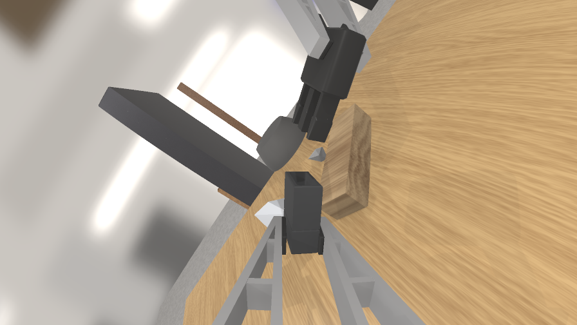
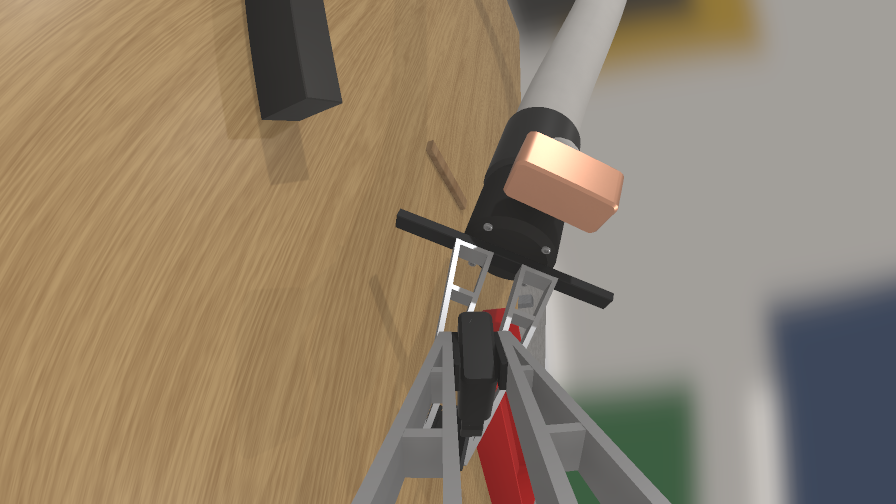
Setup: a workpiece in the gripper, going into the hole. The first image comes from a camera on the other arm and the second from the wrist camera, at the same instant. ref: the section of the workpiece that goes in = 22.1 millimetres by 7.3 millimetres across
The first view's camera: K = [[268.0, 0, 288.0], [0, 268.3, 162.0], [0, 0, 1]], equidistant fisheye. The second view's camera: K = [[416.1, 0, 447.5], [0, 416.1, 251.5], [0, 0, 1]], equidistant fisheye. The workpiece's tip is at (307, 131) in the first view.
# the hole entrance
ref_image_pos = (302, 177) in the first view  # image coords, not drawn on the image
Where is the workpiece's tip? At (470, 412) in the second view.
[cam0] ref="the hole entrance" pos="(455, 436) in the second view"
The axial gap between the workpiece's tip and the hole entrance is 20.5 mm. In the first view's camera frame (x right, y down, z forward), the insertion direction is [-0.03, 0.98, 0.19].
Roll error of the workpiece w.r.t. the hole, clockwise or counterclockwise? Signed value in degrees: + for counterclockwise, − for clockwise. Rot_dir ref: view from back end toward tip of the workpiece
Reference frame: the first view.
11
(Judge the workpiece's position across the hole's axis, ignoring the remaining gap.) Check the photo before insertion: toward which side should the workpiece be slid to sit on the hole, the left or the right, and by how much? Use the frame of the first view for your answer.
The left, 1.2 mm
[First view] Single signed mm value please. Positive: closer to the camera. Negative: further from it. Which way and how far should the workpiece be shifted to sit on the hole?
-6.0
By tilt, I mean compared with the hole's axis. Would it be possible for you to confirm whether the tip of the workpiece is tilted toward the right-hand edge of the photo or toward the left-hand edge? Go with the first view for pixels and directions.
It is tilted toward the left-hand edge.
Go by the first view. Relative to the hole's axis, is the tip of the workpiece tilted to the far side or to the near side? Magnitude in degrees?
11° to the far side
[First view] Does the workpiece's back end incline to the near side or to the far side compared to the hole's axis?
near side
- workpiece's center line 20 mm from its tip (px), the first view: (323, 83)
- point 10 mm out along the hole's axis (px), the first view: (303, 155)
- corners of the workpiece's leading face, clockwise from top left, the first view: (291, 121), (306, 124), (325, 142), (307, 139)
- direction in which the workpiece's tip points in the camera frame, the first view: [-0.28, 0.88, 0.38]
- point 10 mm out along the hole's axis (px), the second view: (460, 432)
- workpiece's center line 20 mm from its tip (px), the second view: (473, 383)
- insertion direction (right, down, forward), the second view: [-0.18, 0.55, 0.82]
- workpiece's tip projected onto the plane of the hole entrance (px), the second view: (458, 422)
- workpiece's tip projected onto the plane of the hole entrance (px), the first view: (305, 181)
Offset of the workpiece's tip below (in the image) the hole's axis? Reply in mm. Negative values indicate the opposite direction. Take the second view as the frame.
-6.0
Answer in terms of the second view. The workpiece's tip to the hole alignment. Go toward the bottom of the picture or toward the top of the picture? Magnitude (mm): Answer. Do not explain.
6.0 mm down
